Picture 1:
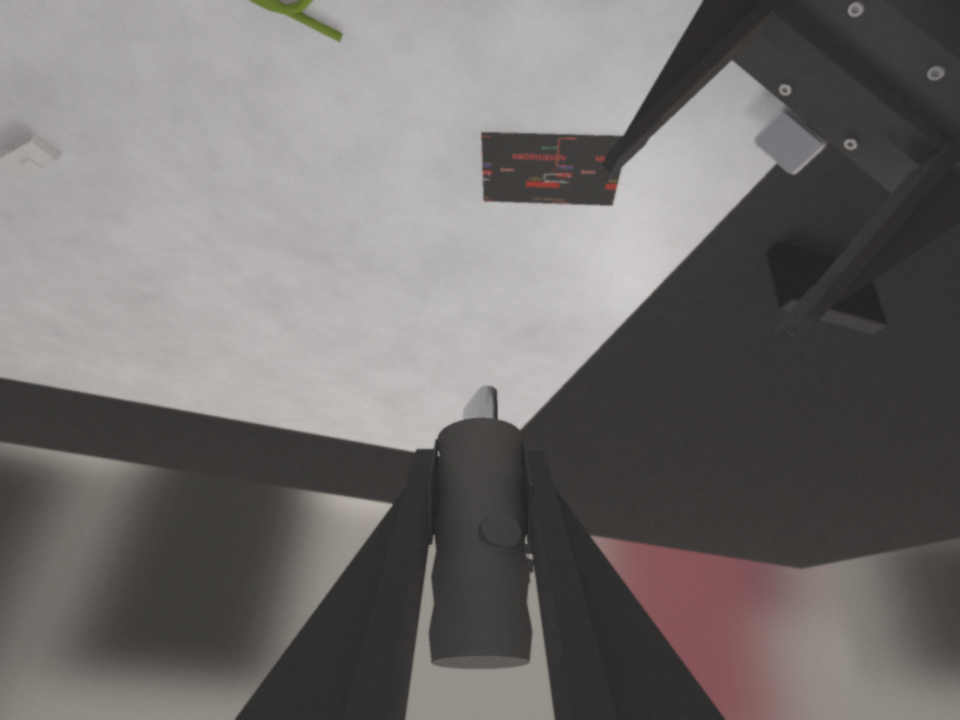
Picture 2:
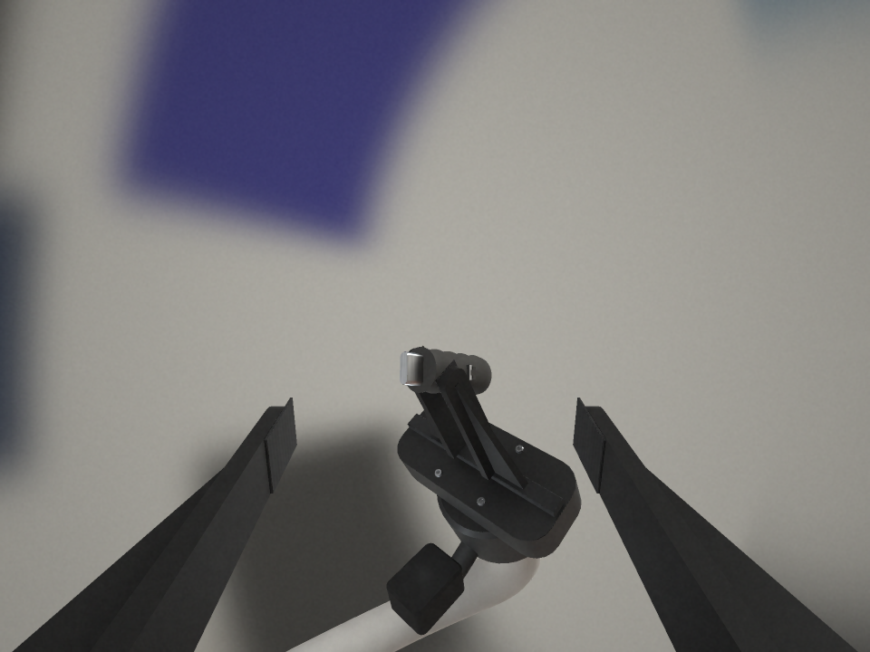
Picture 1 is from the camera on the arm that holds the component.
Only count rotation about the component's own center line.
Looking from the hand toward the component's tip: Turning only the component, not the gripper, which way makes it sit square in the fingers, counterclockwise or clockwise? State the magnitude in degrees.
Counterclockwise, 23°
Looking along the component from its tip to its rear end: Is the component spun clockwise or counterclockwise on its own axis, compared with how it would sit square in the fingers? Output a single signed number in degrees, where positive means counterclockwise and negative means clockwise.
+23
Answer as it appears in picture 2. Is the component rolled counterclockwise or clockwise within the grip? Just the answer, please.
Counterclockwise
